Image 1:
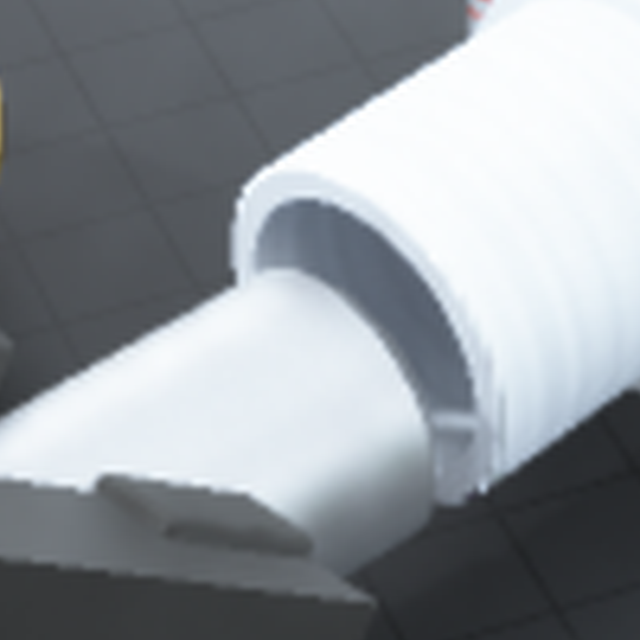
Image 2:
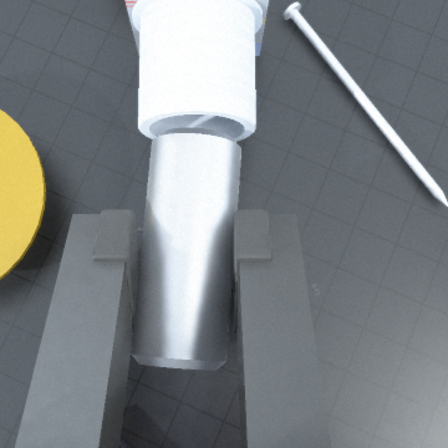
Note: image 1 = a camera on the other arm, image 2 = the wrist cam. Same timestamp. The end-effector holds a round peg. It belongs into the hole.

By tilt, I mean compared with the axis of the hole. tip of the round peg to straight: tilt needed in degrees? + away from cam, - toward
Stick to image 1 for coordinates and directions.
+3°

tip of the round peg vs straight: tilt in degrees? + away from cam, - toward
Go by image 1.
-3°

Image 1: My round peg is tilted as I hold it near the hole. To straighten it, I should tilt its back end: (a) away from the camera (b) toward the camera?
b

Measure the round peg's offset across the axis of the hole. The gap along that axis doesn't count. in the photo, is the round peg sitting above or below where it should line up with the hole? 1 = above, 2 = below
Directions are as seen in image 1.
2

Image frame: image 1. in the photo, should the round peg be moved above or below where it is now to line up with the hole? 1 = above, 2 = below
1

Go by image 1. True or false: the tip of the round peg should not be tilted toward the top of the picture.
False

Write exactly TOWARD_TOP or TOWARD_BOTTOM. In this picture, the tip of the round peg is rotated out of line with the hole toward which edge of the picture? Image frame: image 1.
TOWARD_BOTTOM

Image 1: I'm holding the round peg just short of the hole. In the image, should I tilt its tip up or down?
Up

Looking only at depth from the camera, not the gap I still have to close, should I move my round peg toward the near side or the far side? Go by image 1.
Toward the near side.
